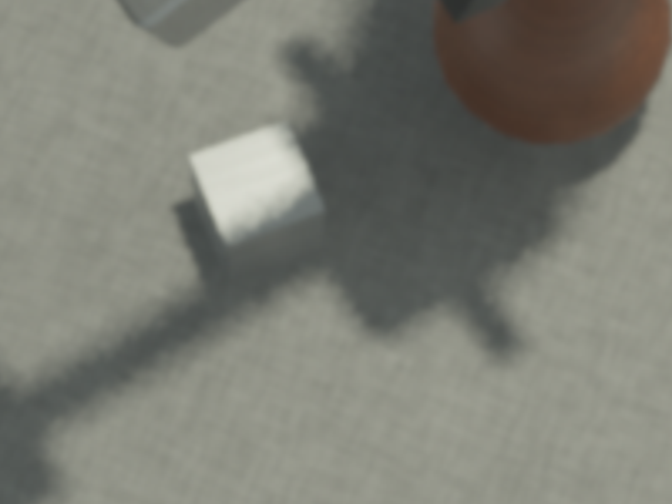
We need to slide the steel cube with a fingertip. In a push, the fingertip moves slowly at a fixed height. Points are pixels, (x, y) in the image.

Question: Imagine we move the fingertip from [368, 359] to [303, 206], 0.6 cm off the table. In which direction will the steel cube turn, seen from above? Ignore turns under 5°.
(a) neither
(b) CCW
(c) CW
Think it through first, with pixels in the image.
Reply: In the image, it goes mostly up.
The center of mass is at [257, 202]. Projected to the push's height, it's at [258, 214].
The push's line passes right of the center of mass.
Pushing up, right of the center of mass, turns it counterclockwise.
Answer: b
